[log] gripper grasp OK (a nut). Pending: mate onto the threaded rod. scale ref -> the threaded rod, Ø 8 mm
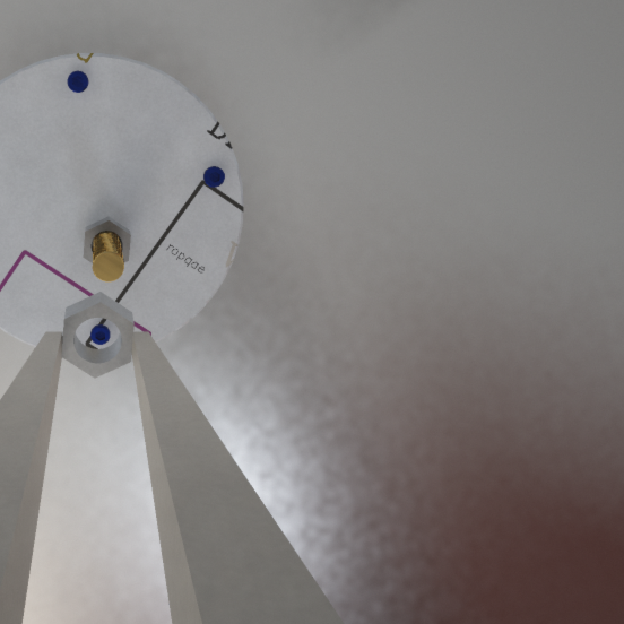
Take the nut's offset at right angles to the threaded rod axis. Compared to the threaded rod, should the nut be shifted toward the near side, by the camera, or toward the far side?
Toward the near side, 4.0 mm.
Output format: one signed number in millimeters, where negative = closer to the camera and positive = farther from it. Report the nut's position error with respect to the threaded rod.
4.0
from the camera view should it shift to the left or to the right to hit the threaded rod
to the right
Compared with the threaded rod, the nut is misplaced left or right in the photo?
Left
